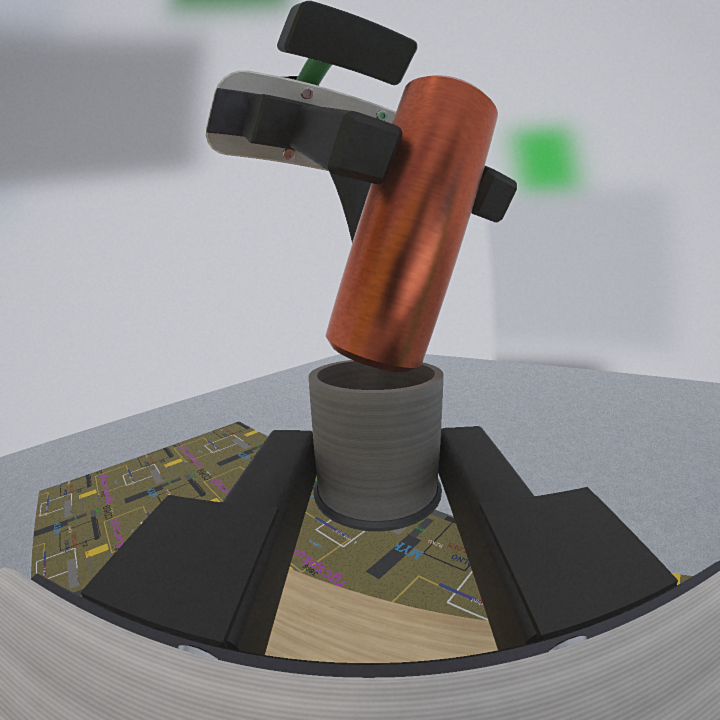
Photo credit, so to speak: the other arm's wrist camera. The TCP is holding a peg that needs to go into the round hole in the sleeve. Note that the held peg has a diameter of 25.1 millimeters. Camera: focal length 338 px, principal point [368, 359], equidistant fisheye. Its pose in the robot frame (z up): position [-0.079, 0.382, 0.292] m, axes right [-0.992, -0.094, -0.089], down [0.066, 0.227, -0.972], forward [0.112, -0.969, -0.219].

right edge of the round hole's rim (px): [434, 371]
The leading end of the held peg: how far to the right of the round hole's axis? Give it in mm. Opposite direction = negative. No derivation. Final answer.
-1.0
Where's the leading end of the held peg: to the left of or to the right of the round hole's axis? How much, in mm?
left, 1.0 mm
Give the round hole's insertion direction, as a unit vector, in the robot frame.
[0.07, 0.01, -1.00]
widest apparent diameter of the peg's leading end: 84 px
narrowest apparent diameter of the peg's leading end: 19 px
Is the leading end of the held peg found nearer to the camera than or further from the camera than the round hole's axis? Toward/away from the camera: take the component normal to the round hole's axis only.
nearer
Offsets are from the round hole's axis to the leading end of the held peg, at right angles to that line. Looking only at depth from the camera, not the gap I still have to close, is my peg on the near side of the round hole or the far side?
It's on the near side.
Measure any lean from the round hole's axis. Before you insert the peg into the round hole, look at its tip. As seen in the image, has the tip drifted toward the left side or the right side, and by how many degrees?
The left side, 18 degrees
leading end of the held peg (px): [371, 355]
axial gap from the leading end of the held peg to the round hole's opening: 4.8 mm
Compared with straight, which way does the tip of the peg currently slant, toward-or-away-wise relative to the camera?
Away from the camera
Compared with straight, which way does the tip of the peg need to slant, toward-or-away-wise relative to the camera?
Toward the camera
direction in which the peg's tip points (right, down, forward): [-0.29, 0.93, 0.24]
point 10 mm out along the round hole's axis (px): [375, 333]
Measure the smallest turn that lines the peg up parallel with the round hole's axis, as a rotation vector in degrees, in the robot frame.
[0, 18, 0]
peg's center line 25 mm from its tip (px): [402, 259]
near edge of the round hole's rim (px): [376, 390]
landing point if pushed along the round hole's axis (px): [372, 374]
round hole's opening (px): [375, 372]
